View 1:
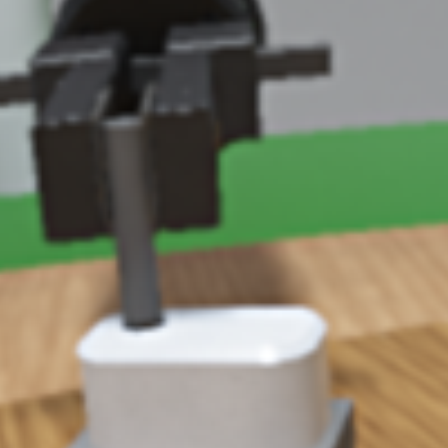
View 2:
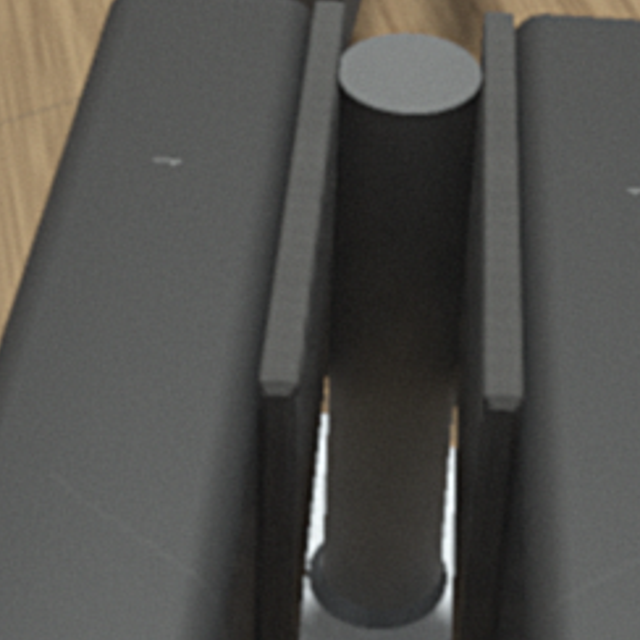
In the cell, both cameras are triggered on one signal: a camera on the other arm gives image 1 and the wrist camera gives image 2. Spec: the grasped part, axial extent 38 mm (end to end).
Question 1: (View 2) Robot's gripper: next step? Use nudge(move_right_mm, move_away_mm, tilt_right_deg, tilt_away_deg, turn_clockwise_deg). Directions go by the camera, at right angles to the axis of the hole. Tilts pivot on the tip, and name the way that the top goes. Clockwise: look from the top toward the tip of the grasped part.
nudge(-0.2, 0.4, 0, 0, 0)
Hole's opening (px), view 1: (144, 324)
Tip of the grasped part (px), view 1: (142, 317)
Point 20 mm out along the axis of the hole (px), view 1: (133, 223)
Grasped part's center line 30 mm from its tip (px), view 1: (126, 162)
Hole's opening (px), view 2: (377, 574)
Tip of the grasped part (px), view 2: (381, 564)
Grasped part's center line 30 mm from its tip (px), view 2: (403, 186)
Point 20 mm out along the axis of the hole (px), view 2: (392, 336)
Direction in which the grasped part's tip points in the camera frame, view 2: [-0.04, 0.83, 0.56]
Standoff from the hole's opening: 1 mm
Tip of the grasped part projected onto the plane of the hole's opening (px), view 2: (380, 579)
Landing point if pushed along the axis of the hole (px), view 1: (143, 324)
